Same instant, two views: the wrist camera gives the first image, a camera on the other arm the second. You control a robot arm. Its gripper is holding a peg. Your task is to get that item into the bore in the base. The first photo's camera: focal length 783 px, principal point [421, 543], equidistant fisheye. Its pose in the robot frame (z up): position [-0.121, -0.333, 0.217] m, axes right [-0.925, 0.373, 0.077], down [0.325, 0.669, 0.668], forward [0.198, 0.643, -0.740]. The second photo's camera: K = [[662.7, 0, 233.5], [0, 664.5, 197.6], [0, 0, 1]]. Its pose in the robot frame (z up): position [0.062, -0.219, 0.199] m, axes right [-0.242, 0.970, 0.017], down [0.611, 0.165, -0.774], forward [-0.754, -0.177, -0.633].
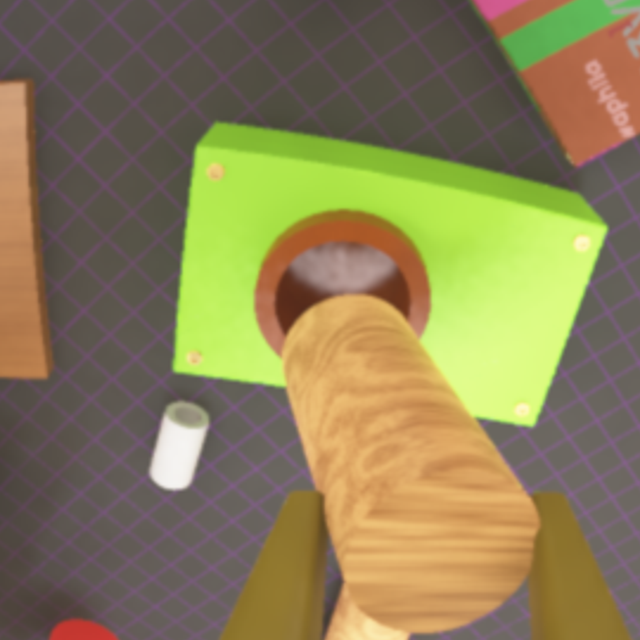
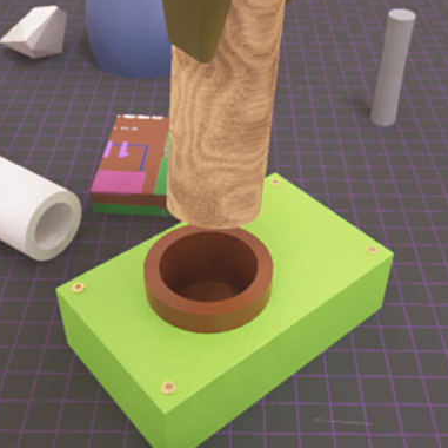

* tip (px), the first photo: [349, 358]
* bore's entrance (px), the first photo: [342, 304]
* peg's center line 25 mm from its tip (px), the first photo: [375, 412]
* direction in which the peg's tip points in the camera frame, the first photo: [-0.27, -0.60, 0.76]
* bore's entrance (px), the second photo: [208, 264]
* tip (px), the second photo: [214, 204]
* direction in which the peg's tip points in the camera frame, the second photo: [-0.08, 0.88, 0.47]
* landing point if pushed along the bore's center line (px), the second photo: [214, 263]
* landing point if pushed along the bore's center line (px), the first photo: [349, 308]

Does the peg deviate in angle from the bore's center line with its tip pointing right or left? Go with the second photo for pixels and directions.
left

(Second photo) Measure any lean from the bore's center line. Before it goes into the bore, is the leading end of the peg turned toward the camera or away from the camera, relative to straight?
toward

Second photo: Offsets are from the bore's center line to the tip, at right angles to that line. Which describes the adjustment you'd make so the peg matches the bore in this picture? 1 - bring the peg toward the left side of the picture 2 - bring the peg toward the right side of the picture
1

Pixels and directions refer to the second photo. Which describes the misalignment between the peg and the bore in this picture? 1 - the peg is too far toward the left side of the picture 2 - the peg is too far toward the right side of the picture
2

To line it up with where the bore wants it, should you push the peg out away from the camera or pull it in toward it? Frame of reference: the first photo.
Pull in

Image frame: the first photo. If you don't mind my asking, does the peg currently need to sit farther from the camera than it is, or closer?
closer
